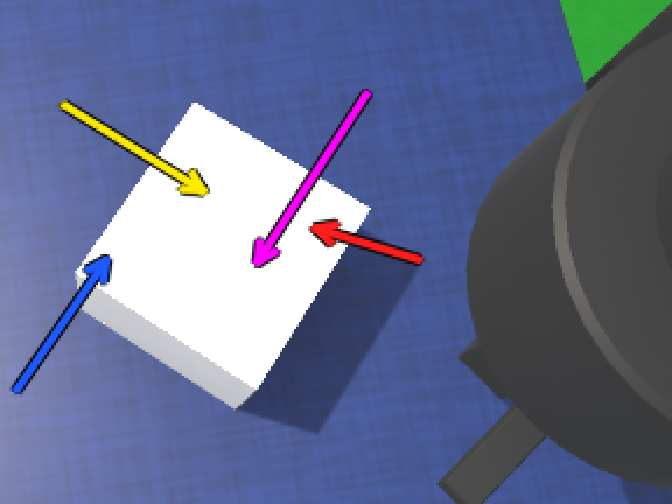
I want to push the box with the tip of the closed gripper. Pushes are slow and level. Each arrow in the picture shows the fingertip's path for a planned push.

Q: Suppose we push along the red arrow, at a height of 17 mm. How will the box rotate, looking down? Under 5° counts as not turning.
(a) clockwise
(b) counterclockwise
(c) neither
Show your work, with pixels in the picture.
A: The push goes from (419, 259) to (315, 228).
In the picture, it goes mostly left.
The center of mass is at (215, 261). Projected to the push's height, it's at (213, 266).
The push's line passes above the center of mass.
Pushing left, above the center of mass, turns it counterclockwise.
Answer: b
